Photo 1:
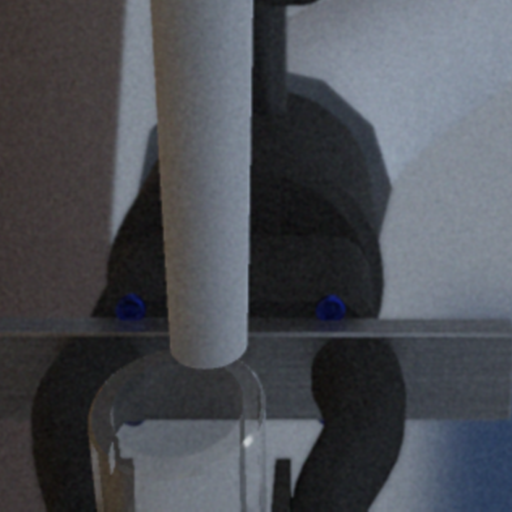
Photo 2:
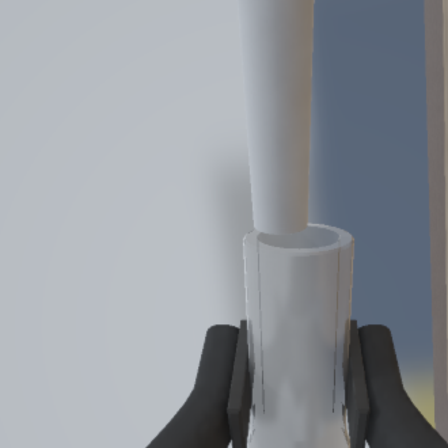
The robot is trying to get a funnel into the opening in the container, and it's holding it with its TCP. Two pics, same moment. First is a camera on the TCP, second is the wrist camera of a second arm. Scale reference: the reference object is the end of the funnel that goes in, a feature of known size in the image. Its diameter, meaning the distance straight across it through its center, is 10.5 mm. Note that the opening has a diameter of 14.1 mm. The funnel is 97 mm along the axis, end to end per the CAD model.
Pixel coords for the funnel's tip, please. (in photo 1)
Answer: (209, 344)

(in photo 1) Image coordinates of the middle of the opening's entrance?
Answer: (178, 405)

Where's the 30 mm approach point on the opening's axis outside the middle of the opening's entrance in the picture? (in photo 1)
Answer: (163, 160)

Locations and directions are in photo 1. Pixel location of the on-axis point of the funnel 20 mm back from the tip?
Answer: (205, 180)

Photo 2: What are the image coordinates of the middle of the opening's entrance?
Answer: (298, 236)

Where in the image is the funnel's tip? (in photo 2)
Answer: (280, 224)

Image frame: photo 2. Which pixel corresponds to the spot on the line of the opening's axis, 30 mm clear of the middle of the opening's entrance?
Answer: (298, 32)

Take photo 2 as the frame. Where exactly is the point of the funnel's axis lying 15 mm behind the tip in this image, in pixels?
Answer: (278, 123)

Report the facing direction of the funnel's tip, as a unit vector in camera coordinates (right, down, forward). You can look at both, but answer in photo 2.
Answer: [0.00, 0.85, 0.52]

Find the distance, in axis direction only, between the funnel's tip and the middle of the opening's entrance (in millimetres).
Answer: 3

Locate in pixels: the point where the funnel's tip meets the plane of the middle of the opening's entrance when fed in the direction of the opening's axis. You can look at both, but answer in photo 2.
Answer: (281, 245)

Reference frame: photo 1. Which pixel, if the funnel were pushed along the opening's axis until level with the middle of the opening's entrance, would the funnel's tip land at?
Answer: (210, 368)

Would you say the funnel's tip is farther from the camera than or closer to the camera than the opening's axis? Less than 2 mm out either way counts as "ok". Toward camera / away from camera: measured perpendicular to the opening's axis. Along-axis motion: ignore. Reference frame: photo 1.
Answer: farther

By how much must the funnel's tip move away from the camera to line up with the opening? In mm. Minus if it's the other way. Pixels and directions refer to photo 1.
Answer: -5

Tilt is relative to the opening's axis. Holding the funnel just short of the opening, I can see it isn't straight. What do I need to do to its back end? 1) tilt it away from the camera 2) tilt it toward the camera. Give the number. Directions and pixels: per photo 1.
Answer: 2

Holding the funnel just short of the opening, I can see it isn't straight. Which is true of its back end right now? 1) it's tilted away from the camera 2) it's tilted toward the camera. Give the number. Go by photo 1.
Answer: 1
